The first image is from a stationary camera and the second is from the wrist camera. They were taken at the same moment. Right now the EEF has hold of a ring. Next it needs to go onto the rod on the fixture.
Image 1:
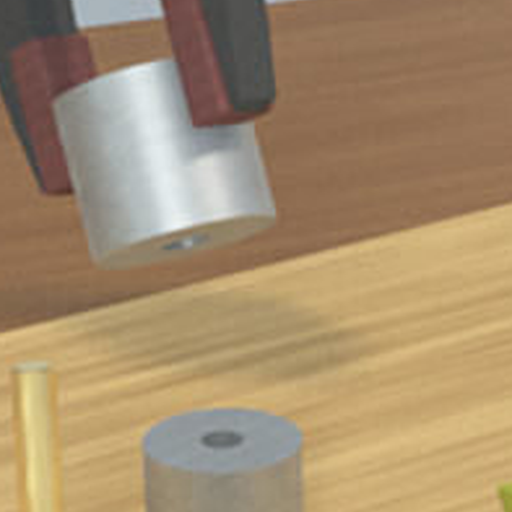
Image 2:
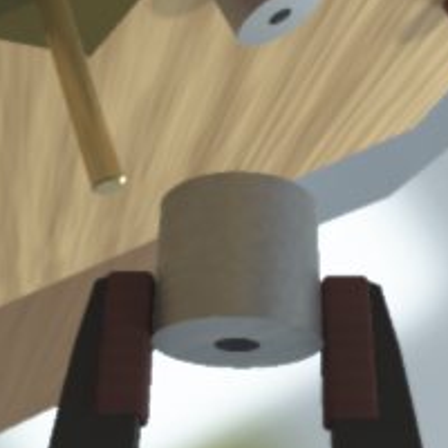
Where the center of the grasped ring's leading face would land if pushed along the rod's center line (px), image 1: [192, 365]
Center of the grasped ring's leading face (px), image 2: [239, 208]
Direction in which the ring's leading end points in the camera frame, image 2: [0.02, -0.86, 0.51]

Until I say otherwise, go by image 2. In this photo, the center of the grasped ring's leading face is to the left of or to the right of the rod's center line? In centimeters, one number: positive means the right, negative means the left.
1.91

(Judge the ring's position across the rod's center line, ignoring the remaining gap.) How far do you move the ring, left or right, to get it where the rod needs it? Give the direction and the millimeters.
19.1 mm left
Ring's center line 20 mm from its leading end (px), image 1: [147, 96]
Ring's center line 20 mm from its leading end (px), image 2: [237, 333]

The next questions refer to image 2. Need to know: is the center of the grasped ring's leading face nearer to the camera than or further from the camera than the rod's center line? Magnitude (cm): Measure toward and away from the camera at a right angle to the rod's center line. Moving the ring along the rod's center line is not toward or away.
Nearer, 1.05 cm

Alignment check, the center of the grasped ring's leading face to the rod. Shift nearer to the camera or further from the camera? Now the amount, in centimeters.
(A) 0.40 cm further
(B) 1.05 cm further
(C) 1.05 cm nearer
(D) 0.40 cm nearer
B
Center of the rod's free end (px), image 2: [109, 187]

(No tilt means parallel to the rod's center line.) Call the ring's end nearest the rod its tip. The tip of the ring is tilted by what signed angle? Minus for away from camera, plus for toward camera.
-4°

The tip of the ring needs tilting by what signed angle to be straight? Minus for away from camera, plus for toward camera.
+4°
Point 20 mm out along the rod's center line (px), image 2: [141, 291]
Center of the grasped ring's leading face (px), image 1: [186, 243]
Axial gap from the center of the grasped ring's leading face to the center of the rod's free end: 1.63 cm

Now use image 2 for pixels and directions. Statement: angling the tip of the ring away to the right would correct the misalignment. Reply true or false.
false
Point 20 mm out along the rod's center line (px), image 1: [23, 216]
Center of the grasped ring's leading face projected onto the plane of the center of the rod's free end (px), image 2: [206, 123]
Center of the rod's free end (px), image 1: [32, 365]
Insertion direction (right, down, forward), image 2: [-0.33, -0.83, 0.45]

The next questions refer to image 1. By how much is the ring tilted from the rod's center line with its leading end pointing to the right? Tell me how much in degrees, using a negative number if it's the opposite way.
11
